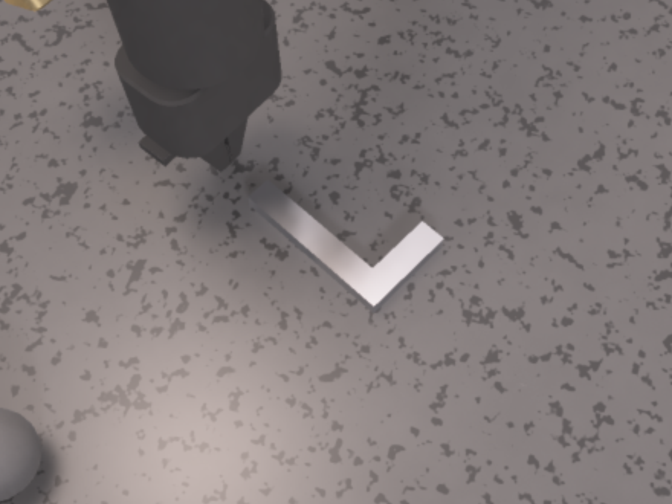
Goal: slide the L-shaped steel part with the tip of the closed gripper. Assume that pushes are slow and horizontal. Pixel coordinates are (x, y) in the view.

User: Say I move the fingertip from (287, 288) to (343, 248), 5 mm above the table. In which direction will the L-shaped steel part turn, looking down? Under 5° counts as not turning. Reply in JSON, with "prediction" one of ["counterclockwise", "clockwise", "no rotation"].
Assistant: {"prediction": "no rotation"}
